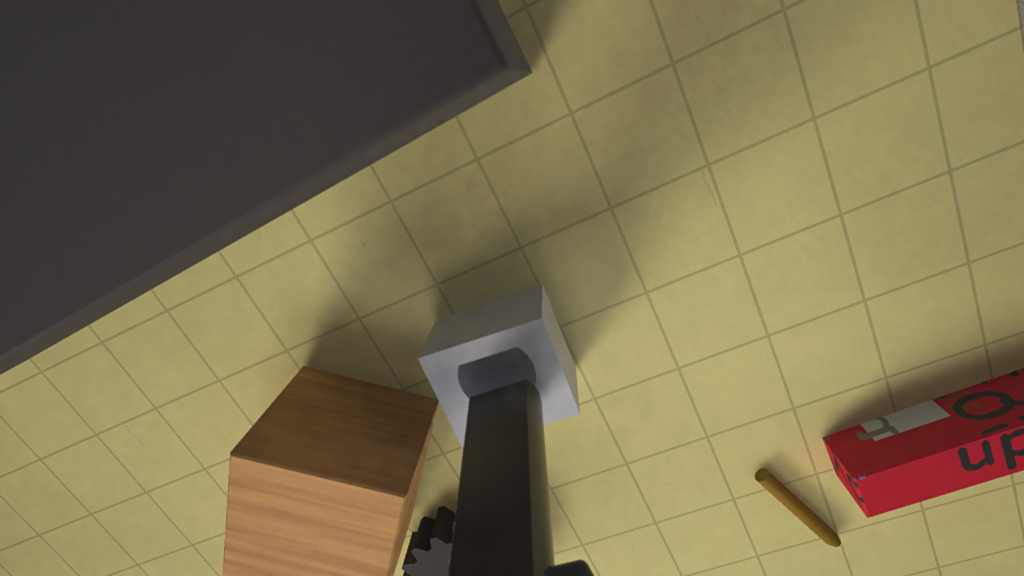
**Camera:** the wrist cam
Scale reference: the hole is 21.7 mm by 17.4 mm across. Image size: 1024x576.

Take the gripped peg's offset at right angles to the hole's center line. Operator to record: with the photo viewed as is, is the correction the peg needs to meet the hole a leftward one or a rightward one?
Leftward
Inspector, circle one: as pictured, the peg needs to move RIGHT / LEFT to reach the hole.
Left
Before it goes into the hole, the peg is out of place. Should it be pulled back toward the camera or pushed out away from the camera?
Pulled back
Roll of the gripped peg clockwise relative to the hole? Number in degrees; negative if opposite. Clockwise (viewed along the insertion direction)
0
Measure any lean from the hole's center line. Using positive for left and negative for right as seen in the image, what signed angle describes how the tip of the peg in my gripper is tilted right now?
4°
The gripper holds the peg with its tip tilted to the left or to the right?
The tip is tilted to the left.
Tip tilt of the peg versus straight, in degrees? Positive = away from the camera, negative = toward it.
-3°
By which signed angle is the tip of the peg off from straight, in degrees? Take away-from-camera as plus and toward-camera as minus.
-3°
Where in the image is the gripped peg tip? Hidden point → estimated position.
(505, 401)
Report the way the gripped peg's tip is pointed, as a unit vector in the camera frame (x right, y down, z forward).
[0.00, -0.42, 0.91]
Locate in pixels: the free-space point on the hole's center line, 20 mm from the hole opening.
(489, 419)
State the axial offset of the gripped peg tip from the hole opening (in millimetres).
4
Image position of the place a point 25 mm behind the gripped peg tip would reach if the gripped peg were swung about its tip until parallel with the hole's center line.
(497, 463)
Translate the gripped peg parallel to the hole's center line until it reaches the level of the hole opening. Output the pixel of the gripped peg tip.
(506, 393)
